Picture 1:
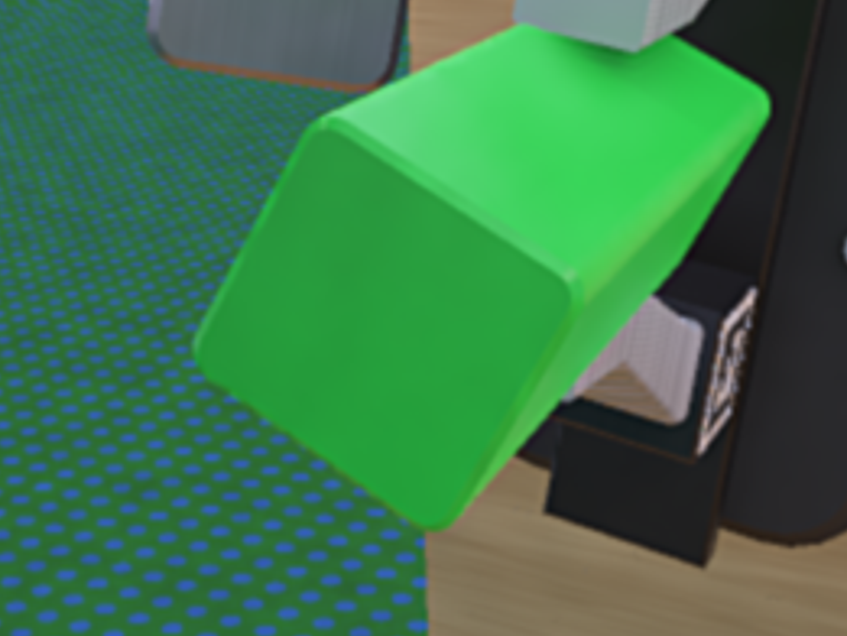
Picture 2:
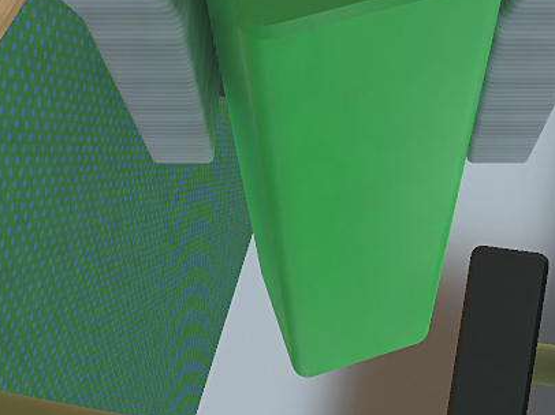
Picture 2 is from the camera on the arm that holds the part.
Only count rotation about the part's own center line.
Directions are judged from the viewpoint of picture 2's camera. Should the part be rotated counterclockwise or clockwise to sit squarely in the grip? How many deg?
18.6 deg clockwise
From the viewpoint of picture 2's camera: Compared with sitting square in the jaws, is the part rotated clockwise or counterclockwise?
Counterclockwise
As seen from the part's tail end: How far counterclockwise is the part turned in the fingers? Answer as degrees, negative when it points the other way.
18.6
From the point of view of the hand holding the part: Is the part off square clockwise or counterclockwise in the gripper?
Counterclockwise
